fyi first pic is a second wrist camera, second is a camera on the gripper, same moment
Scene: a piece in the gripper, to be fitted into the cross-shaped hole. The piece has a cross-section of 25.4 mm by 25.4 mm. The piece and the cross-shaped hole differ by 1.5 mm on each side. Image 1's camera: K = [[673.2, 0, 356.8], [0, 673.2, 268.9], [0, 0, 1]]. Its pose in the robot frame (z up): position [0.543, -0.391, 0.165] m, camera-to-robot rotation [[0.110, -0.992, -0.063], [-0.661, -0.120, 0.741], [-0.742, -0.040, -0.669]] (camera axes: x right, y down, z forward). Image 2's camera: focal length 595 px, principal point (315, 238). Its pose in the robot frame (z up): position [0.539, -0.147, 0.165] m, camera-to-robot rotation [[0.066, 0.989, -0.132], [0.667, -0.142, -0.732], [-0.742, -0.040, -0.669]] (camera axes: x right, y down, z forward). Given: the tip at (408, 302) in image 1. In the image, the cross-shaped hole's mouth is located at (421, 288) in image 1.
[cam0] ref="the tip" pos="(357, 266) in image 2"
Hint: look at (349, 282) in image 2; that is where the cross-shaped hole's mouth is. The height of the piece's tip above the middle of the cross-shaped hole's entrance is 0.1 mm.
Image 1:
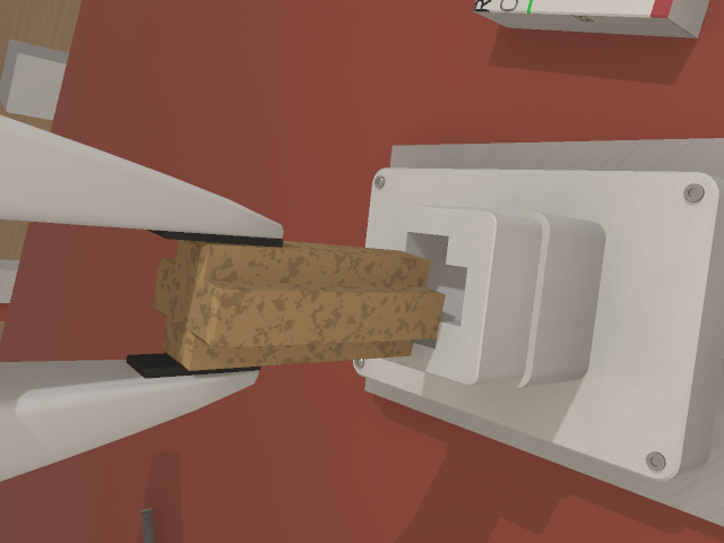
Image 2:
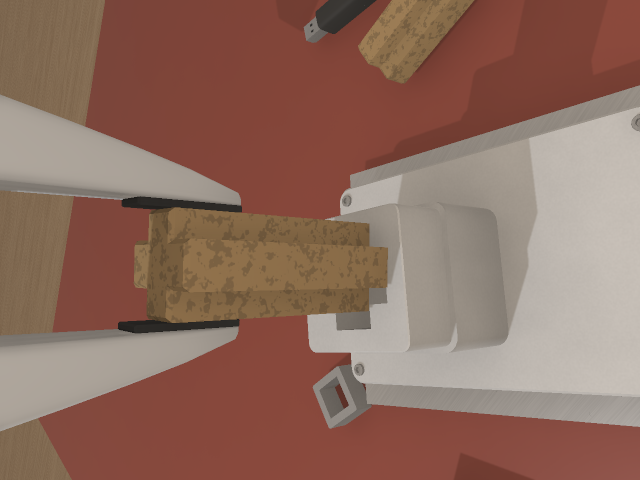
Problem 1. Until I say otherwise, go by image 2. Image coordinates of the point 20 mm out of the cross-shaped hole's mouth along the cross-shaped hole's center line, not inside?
(299, 282)

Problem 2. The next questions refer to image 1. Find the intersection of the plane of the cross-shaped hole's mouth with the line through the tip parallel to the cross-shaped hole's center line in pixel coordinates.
(408, 302)

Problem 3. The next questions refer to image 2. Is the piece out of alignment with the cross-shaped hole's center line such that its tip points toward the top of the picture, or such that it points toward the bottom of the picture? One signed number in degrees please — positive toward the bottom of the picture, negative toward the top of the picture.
0

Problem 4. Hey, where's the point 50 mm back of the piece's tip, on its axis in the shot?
(214, 265)

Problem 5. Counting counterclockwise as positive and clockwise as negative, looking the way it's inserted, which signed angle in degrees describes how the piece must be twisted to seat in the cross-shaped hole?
7°

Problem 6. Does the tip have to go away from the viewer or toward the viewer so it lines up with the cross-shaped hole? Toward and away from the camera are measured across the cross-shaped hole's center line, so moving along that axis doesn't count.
away

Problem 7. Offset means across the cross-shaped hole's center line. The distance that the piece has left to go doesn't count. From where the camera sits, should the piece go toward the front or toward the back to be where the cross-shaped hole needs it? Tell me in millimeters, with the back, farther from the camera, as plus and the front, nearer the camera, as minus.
+3.4 mm

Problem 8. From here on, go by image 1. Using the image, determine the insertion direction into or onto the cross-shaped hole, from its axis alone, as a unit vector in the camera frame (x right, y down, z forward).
[0.74, 0.04, 0.67]

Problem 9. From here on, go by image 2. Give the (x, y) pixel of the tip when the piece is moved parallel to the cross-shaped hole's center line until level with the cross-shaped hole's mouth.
(358, 266)

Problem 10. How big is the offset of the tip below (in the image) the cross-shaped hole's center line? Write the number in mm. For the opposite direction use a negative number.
-4.6

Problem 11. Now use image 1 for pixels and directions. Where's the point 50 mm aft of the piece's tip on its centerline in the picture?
(245, 301)
